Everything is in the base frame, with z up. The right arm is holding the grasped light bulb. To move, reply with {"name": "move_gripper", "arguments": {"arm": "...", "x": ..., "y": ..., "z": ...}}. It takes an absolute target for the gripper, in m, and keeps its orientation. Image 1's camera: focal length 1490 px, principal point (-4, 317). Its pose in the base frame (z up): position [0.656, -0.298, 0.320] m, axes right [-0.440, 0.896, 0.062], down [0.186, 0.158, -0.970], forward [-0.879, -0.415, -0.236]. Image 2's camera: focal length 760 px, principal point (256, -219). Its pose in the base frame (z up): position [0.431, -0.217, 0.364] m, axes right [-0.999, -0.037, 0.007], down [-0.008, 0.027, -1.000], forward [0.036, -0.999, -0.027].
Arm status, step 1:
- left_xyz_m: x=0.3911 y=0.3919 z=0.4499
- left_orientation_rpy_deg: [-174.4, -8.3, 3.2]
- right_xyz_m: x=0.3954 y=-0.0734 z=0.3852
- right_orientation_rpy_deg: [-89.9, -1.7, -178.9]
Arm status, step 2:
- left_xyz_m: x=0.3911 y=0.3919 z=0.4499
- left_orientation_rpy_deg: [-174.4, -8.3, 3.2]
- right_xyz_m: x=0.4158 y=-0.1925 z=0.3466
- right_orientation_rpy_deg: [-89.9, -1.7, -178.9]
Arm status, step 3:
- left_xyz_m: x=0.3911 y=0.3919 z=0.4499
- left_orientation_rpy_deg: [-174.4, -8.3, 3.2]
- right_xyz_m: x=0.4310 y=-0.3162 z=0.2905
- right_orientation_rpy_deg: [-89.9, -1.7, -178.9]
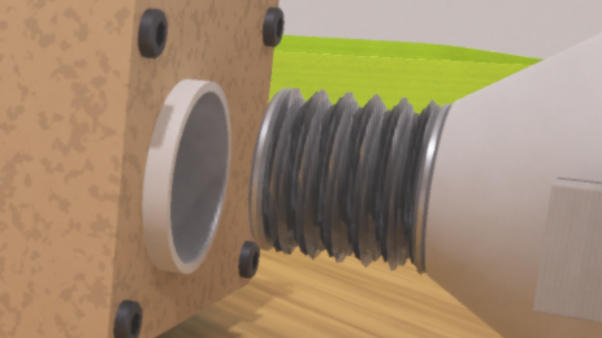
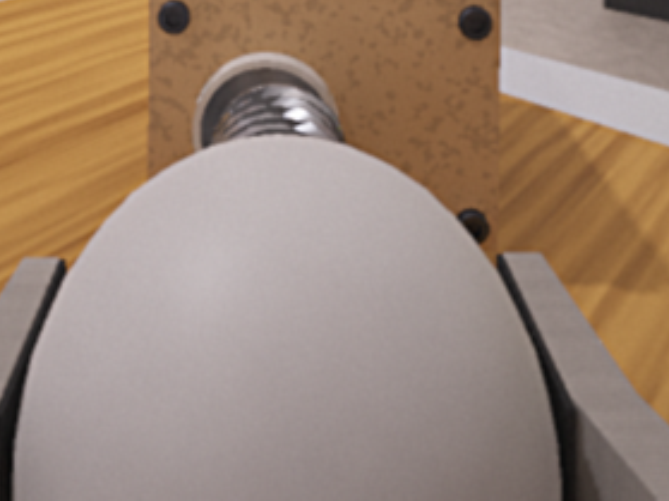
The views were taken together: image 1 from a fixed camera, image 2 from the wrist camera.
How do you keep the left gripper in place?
{"name": "move_gripper", "arguments": {"arm": "left", "x": 0.3911, "y": 0.3919, "z": 0.4499}}

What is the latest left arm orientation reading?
[-174.4, -8.3, 3.2]
